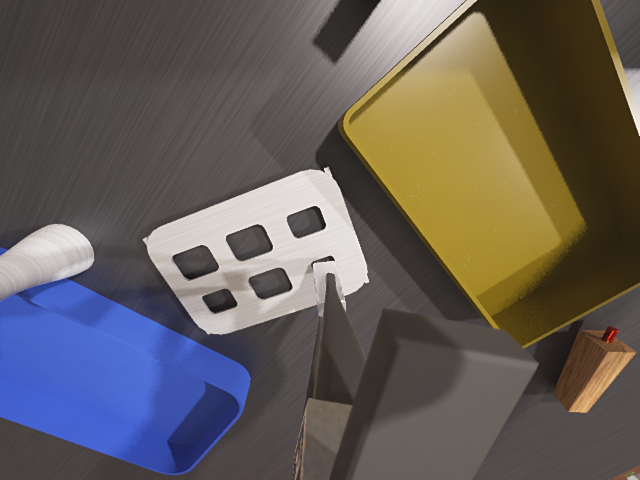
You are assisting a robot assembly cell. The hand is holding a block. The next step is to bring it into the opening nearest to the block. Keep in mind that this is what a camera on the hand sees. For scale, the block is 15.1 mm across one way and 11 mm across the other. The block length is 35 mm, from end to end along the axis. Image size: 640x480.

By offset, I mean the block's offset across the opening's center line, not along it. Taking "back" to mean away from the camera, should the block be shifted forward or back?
back
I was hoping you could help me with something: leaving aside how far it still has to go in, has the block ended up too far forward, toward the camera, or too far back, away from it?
forward
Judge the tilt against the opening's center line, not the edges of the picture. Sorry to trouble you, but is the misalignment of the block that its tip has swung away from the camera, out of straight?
No
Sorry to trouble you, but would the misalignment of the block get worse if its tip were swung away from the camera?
No
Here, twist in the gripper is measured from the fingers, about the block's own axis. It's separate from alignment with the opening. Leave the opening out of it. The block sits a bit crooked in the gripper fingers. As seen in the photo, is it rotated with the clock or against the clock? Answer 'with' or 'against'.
against
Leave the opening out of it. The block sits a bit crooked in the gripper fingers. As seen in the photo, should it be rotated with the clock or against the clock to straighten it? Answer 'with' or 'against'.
with
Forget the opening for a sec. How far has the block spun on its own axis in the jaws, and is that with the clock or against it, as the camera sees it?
16 degrees against the clock
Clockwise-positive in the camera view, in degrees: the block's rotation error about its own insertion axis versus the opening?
17°
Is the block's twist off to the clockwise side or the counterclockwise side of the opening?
clockwise
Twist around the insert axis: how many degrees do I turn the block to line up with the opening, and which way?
17°, counterclockwise
